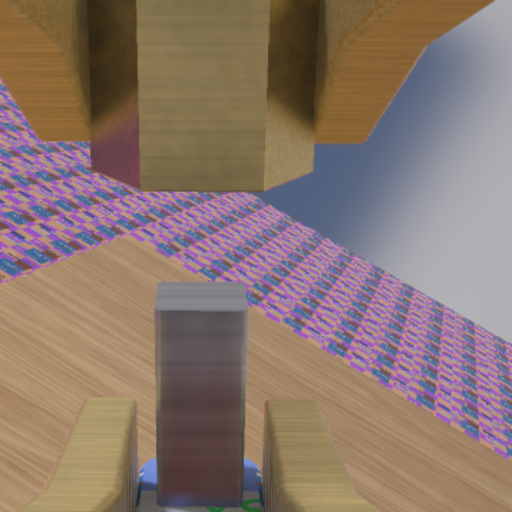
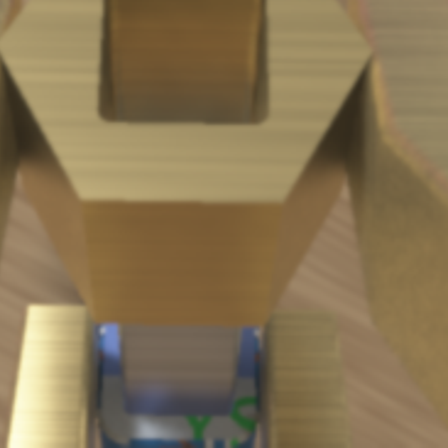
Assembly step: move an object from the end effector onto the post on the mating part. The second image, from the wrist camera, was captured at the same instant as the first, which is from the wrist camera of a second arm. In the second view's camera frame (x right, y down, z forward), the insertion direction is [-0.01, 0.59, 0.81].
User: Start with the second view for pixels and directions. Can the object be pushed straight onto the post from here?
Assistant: Yes. It's lined up and straight, so push it straight on.
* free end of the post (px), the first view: [201, 295]
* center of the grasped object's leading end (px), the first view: [202, 172]
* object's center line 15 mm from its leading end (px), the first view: [202, 53]
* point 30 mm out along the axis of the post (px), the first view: [202, 73]
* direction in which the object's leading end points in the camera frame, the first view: [-0.01, 0.93, 0.38]
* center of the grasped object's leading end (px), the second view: [182, 190]
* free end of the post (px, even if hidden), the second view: [180, 262]
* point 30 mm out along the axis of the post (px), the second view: [183, 128]
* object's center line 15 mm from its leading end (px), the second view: [183, 115]
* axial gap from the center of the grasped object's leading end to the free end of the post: 17.3 mm
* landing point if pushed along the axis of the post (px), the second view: [180, 262]
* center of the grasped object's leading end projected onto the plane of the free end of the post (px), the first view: [201, 295]
